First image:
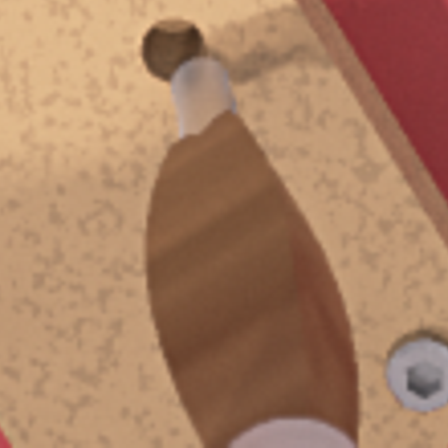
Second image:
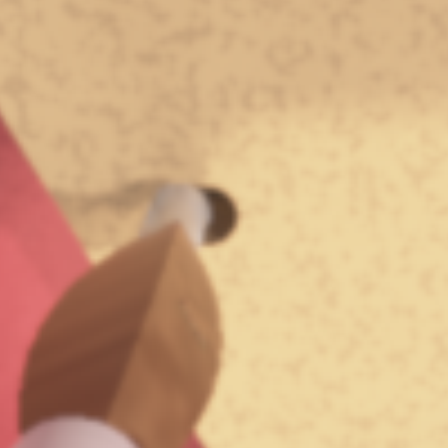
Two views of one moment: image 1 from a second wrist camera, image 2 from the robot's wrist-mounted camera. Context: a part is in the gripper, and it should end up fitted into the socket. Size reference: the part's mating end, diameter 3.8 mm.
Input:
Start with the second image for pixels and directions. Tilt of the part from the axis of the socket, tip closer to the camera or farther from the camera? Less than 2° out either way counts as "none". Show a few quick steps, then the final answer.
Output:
If it were straight, the part would be seen about 23° from end-on
It's seen about 22° from end-on
Its rear end leans 23 - 22 = 1° closer to the camera, so its tip points farther from the camera
Final answer: none

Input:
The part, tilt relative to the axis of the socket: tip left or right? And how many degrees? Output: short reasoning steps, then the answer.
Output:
Tip at x=180, y=210
30 mm back along its center line: x=107, y=408
If it were straight, that would be at x=151, y=430
The difference has a component of 46.0 px left
At about 18.48 px/mm, that's 46.0 / 18.48 = 2.5 mm
Its rear end leans asin(2.5 / 30) = 5° that way, so its tip points right
Final answer: Right, 5°

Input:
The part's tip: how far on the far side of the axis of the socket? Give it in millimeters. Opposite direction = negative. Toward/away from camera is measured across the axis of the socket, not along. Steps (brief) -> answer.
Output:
The second image: tip at x=180, y=210, socket at x=206, y=215
The first image: tip at x=200, y=85, socket at x=174, y=50
Let g be the gap along the axis, d the offset away from the second image's camera, and s the offset to the right in the second image
s ≈ -1.8 mm
In the second image it looks -0.2 mm out along the axis: 0.4 g + 0.92 d + 0.01 s = -0.2
In the first image it looks 2.1 mm out along the axis: 0.4 g - 0.91 d - 0.08 s = 2.1
Solving: g = 2.2 mm, d = -1.2 mm
Final answer: -1.2

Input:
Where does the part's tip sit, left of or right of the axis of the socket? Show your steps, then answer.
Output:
Tip at x=180, y=210, socket at x=206, y=215
Gap along the axis ≈ 2.3 mm
Pushed straight in, it lands at x=181, y=196
Its miss has a component of 26.7 px left
Scale that way ≈ 15.08 px/mm
Offset = 26.7 / 15.08 = 1.8 mm
Final answer: Left
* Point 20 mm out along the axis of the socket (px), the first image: x=177, y=204
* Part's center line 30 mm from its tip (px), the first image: x=262, y=373
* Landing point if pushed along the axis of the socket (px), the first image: x=200, y=69

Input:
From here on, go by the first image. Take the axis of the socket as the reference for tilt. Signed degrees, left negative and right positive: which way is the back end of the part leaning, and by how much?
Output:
+5°

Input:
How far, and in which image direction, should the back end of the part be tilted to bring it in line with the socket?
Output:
5° to the left
